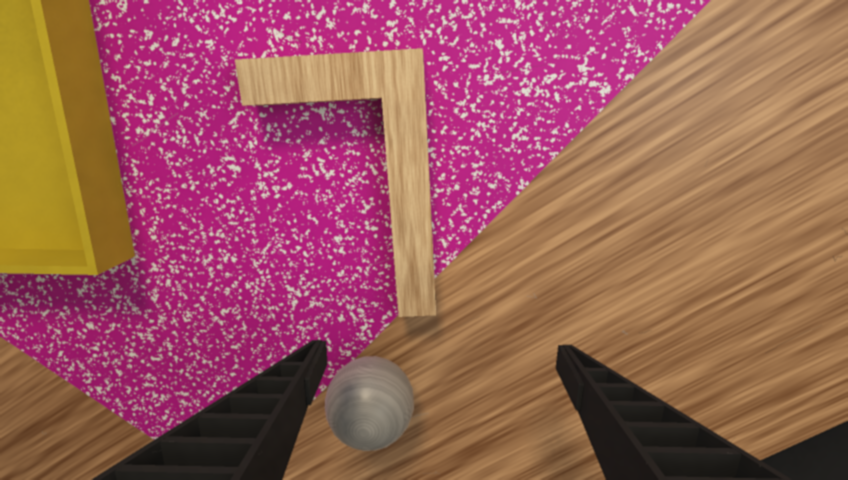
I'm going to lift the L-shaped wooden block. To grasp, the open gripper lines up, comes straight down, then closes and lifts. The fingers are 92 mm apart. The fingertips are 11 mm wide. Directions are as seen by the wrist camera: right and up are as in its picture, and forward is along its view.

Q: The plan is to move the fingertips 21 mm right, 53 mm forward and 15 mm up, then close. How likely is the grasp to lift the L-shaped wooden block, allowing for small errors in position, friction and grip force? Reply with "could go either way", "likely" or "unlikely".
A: could go either way

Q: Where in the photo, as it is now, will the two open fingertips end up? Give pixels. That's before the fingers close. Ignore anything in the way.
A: (388, 297) and (565, 301)

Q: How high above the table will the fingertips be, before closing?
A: 7 mm

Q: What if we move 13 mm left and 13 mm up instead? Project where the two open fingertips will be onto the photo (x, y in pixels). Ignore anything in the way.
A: (294, 319) and (523, 323)

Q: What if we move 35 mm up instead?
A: (327, 263) and (556, 267)

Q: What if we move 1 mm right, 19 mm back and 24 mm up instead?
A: (318, 298) and (575, 302)

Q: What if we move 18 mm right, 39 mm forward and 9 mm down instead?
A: (381, 350) and (569, 354)

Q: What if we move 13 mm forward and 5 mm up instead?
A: (333, 331) and (547, 335)

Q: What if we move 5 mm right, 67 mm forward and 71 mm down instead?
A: (361, 450) and (528, 453)
